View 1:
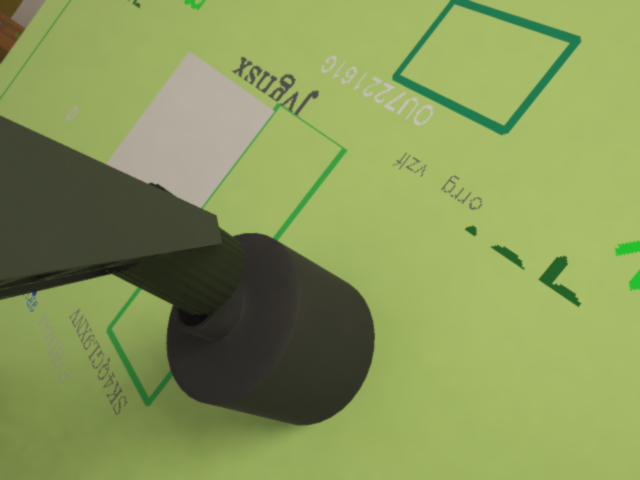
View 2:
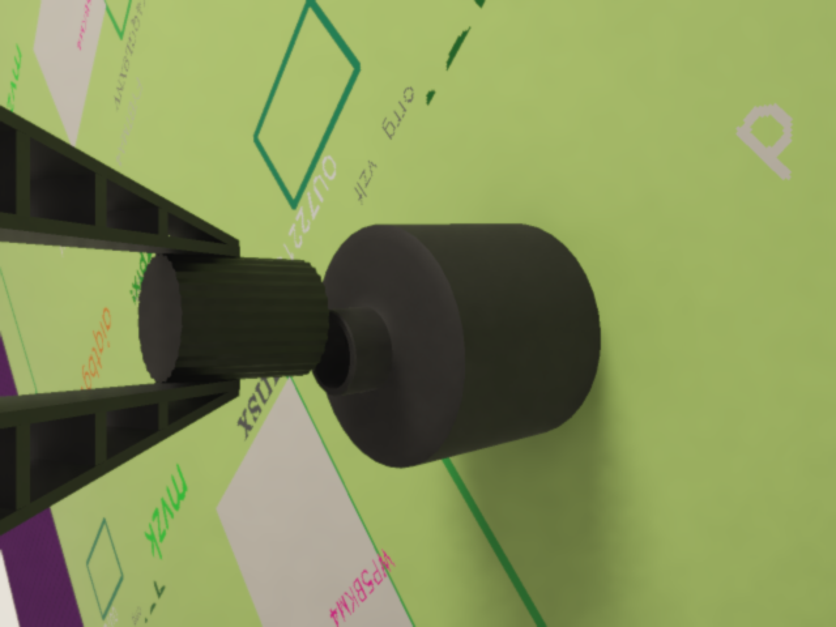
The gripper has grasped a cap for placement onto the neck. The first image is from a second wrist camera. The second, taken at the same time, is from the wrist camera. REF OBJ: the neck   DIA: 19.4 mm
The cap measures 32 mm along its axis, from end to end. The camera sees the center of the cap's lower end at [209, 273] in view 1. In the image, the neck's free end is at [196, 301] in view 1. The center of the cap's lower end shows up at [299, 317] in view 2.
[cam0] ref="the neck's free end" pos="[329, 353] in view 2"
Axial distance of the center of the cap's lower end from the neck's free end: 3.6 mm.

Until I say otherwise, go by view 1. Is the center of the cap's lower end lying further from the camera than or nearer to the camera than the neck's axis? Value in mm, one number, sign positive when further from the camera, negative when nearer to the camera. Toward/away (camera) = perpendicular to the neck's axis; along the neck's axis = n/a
-4.2
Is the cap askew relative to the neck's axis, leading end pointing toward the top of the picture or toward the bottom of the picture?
down
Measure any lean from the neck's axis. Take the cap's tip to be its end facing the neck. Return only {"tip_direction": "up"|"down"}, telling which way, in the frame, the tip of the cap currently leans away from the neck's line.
{"tip_direction": "down"}
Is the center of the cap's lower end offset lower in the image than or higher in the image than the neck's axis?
higher
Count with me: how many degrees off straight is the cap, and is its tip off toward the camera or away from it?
2.5 degrees, away from the camera.
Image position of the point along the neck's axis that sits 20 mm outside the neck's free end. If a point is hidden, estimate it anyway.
[146, 280]
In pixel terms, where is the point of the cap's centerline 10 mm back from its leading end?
[187, 260]
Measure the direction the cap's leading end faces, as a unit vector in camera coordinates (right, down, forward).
[0.50, 0.43, 0.76]
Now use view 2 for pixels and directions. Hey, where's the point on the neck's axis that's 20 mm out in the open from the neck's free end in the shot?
[248, 363]
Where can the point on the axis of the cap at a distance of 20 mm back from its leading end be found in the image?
[214, 318]
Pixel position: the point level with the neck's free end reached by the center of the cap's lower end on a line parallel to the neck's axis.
[313, 316]
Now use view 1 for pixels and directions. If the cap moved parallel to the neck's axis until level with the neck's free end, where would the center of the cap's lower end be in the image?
[217, 277]
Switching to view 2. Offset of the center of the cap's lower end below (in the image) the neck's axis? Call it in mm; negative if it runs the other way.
-8.6
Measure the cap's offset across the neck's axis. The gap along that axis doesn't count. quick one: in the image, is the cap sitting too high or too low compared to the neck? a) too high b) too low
a
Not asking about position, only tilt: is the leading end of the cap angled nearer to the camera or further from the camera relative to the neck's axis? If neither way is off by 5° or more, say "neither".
neither
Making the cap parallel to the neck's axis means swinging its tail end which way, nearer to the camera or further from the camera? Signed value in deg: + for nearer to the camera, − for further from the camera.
2.2
